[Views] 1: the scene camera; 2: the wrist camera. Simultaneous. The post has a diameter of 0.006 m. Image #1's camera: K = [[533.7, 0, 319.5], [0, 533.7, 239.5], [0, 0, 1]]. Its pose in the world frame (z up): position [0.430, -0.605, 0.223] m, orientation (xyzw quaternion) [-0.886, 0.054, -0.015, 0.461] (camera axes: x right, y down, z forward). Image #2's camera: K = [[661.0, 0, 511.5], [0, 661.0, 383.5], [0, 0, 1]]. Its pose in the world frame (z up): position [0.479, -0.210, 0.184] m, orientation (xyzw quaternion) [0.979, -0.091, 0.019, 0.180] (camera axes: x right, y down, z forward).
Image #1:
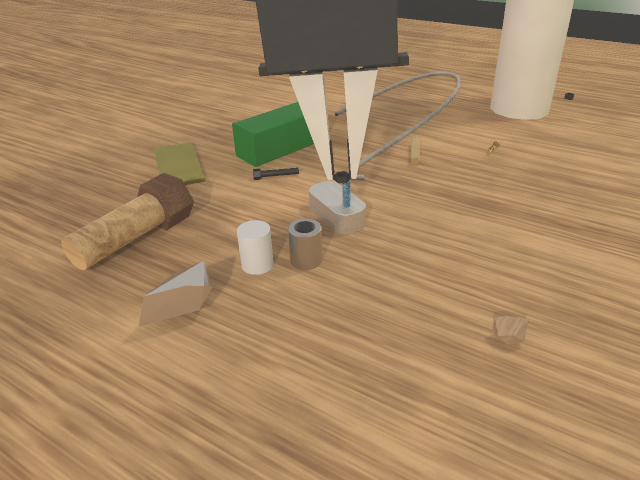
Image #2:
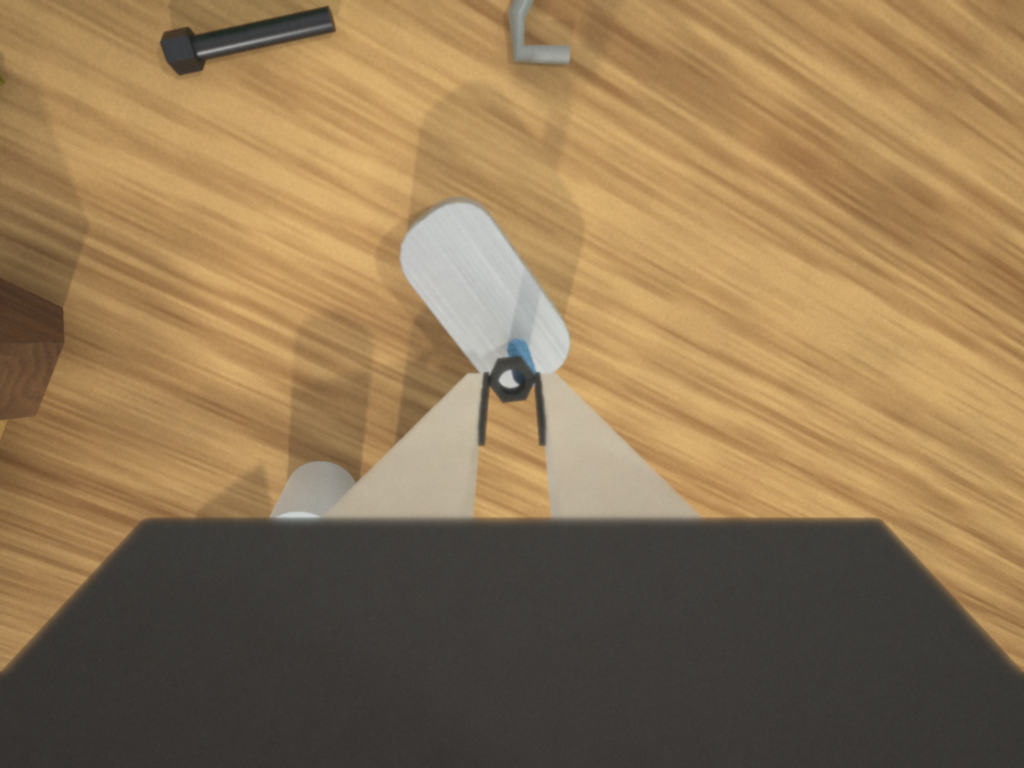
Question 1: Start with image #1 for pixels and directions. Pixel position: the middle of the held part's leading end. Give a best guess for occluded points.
(342, 180)
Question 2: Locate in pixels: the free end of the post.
(346, 180)
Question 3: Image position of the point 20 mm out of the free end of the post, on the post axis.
(346, 155)
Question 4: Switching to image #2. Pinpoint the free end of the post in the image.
(524, 375)
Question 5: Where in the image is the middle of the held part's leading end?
(510, 375)
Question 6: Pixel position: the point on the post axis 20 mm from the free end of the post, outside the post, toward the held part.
(532, 406)
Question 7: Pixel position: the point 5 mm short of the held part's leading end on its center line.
(512, 382)
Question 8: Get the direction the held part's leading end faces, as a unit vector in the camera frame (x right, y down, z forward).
[-0.07, -0.35, 0.93]
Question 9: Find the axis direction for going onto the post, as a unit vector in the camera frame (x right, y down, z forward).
[-0.07, -0.35, 0.93]
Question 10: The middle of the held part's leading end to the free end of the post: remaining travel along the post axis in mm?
0.2 mm
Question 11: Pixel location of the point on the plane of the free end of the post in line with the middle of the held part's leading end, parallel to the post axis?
(510, 375)
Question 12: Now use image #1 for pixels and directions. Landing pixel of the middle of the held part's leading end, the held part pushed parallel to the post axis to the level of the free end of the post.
(342, 180)
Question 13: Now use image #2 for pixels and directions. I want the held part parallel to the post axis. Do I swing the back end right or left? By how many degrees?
0°
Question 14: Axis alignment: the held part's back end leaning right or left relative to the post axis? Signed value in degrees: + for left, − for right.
0
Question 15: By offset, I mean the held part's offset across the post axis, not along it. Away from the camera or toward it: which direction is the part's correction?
Away from the camera.
